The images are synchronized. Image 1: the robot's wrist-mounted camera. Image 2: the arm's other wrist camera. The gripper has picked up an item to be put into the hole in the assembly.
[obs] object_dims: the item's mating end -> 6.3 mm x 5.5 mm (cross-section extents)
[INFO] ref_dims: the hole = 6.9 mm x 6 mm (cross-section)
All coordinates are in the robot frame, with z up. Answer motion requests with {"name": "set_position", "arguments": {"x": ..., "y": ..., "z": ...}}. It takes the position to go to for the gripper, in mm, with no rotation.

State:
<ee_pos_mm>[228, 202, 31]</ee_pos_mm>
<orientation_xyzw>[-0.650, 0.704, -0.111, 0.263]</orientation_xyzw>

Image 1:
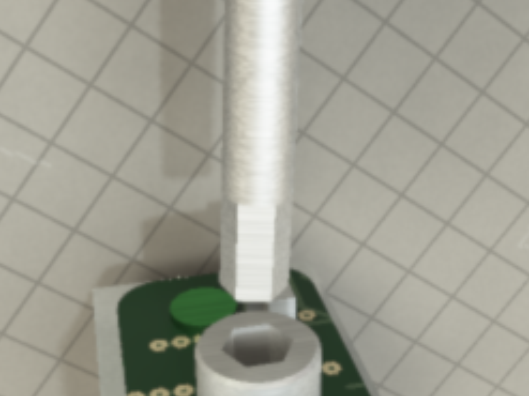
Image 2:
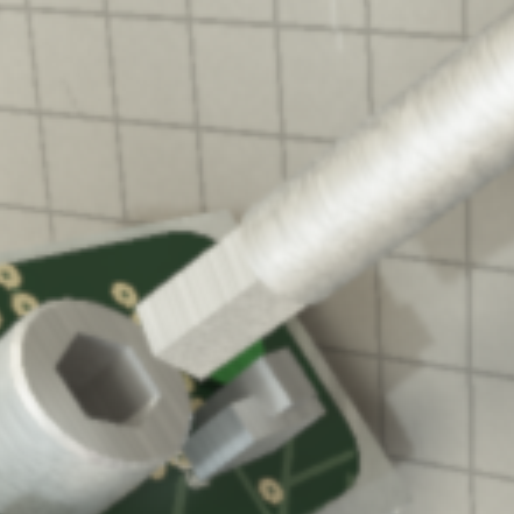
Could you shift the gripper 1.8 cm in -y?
{"name": "set_position", "arguments": {"x": 228, "y": 184, "z": 31}}
